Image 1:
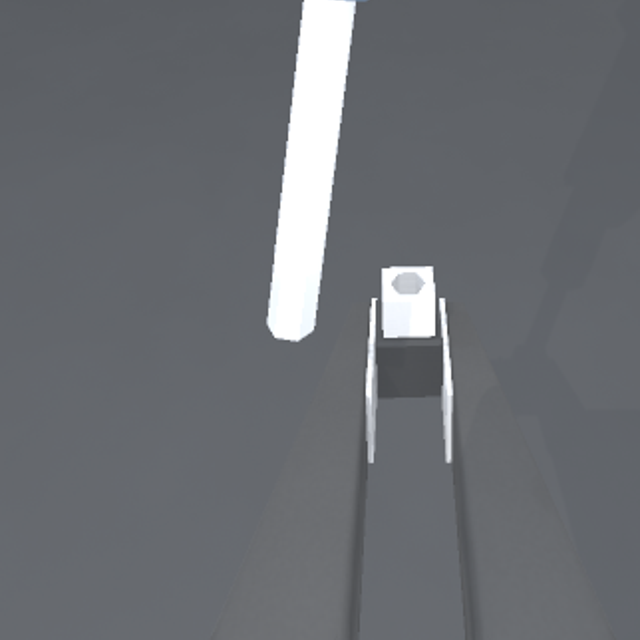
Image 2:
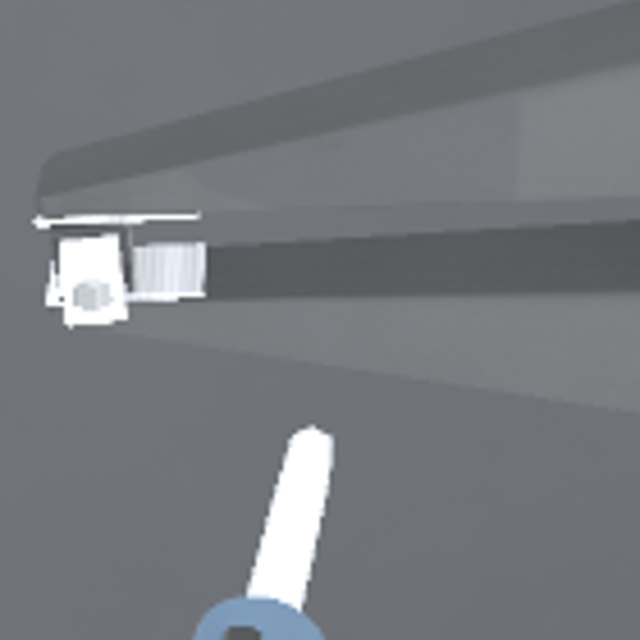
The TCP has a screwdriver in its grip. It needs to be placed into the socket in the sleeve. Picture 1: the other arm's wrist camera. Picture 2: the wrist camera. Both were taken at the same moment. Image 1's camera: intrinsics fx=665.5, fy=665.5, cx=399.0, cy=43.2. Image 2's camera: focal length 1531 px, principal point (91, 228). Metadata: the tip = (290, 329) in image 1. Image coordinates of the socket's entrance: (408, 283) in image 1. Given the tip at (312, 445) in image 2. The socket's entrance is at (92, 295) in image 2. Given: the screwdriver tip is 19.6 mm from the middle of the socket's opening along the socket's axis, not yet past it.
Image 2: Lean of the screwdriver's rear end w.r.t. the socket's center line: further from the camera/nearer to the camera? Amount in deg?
9 degrees nearer
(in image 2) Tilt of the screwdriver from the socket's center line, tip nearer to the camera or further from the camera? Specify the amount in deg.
9 degrees further
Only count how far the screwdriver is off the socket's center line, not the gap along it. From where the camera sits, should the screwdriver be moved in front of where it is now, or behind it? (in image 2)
in front
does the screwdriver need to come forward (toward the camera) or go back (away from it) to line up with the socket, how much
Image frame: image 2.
forward, 17.2 mm
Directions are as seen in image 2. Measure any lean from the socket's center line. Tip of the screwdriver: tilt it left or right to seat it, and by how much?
Left by 13°
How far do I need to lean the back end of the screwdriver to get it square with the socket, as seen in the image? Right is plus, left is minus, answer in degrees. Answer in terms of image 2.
13°
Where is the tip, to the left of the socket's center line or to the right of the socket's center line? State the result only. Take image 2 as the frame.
Right
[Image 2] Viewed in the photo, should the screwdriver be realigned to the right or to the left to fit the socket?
Left
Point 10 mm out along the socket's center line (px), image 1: (407, 241)
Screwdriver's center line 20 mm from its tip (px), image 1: (306, 194)
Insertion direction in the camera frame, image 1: [0.01, 0.92, 0.38]
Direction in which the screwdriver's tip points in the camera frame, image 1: [-0.14, 0.98, 0.16]
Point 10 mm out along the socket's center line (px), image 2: (92, 330)
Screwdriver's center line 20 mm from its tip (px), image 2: (294, 517)
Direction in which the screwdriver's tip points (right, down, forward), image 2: [0.25, -0.35, 0.91]
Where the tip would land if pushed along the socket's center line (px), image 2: (297, 370)
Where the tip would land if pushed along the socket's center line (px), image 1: (299, 427)
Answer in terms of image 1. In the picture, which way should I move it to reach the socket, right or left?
right
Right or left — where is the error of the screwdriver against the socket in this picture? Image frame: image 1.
Left
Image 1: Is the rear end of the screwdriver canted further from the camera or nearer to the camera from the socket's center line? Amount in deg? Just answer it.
13 degrees further
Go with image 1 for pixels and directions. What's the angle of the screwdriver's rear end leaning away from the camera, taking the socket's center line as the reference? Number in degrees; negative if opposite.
13
